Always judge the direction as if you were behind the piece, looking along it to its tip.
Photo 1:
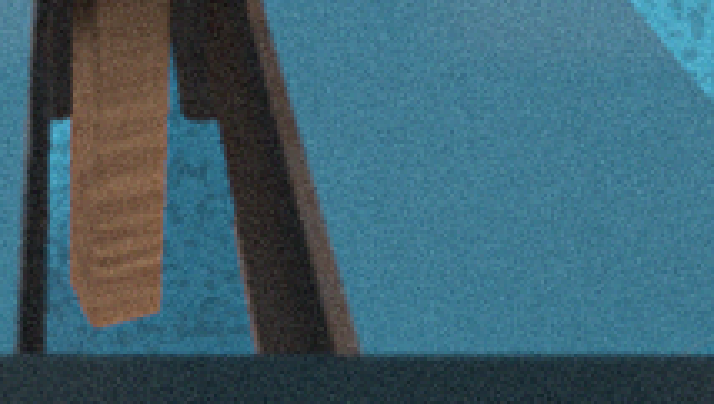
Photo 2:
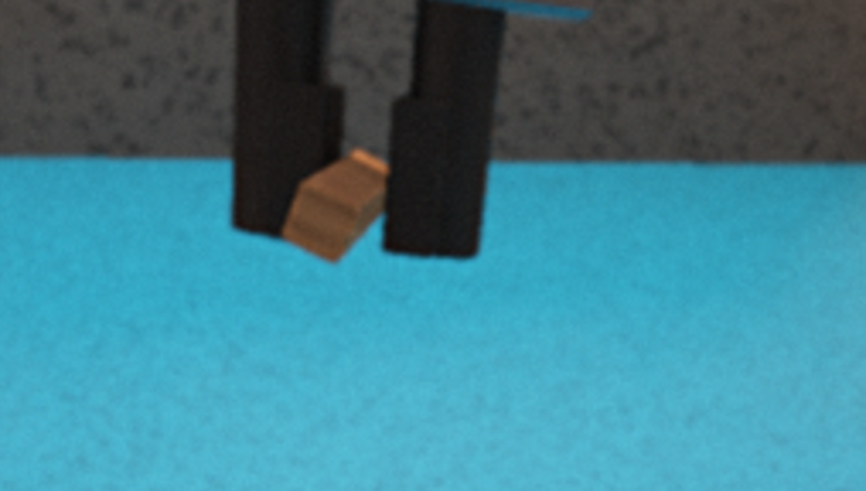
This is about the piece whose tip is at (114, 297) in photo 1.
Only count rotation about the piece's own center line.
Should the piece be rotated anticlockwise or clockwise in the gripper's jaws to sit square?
clockwise

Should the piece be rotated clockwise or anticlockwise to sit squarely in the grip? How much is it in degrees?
19° clockwise
